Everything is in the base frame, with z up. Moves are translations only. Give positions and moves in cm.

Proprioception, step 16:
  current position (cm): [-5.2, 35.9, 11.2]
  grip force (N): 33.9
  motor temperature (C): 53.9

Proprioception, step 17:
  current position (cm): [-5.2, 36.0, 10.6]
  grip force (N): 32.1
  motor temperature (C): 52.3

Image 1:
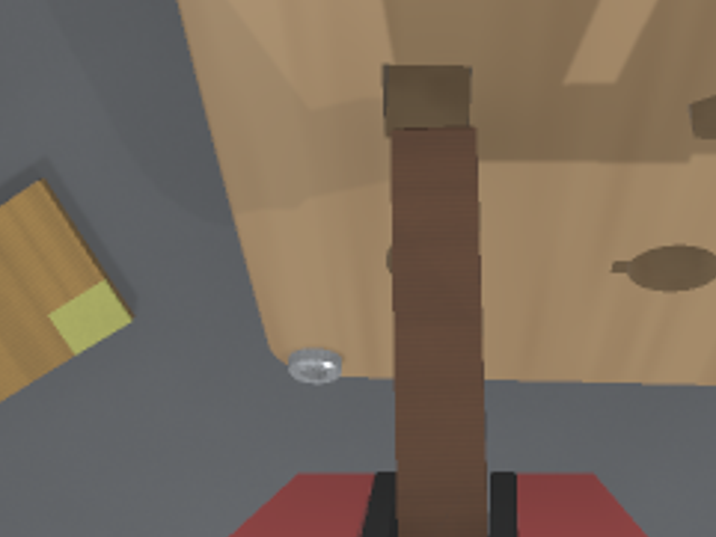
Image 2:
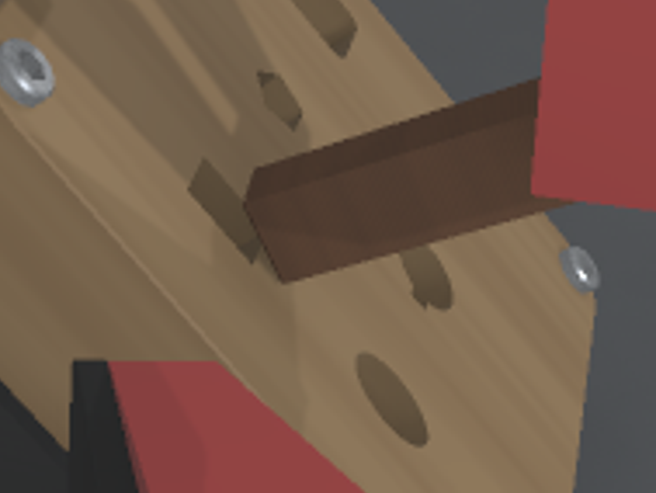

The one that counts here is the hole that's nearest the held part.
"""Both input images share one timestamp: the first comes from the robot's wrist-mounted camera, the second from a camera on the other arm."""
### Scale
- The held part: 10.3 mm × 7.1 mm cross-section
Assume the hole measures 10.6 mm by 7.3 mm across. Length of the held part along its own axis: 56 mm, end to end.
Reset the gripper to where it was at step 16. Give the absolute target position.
[-5.2, 35.9, 11.2]
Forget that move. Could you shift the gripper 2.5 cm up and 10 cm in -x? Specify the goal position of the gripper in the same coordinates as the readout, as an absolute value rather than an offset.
[-15.2, 36.0, 13.1]
